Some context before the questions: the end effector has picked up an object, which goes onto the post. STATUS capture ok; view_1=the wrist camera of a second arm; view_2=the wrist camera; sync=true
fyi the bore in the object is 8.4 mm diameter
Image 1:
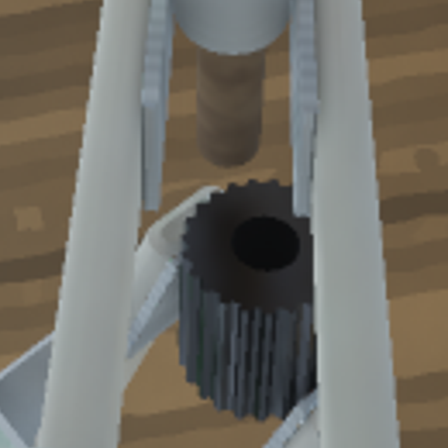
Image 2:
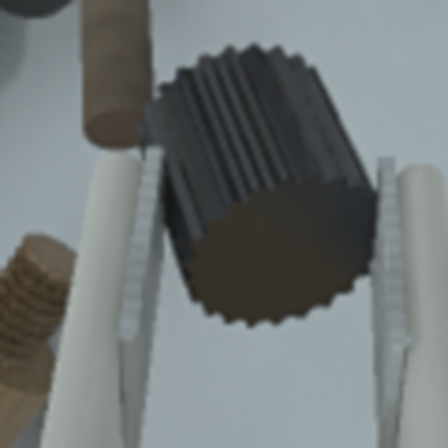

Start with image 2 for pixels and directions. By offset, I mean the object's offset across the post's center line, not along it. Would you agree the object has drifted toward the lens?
Yes
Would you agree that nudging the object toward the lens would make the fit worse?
Yes
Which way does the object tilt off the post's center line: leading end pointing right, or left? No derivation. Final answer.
left
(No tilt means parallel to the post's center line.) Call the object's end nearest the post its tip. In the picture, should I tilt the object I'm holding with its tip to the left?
No
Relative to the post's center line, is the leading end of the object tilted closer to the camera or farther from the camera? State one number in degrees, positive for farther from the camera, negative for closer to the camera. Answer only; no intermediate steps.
12
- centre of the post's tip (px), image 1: (228, 138)
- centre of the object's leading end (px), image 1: (266, 243)
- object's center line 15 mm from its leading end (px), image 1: (260, 325)
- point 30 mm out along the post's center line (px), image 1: (225, 244)
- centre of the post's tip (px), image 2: (120, 130)
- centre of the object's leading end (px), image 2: (233, 119)
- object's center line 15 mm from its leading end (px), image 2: (274, 221)
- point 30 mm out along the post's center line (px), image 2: (132, 391)
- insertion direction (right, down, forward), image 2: [-0.10, -0.77, 0.63]
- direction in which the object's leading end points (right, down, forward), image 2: [-0.29, -0.59, 0.75]
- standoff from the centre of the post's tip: 3.0 mm
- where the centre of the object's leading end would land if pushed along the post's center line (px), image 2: (230, 95)
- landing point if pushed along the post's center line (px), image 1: (266, 231)
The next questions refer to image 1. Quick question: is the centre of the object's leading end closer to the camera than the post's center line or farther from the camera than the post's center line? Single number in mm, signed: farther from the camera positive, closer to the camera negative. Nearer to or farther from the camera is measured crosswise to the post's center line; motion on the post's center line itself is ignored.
-11.9
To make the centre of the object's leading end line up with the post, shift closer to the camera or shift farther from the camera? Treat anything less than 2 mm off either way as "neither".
farther
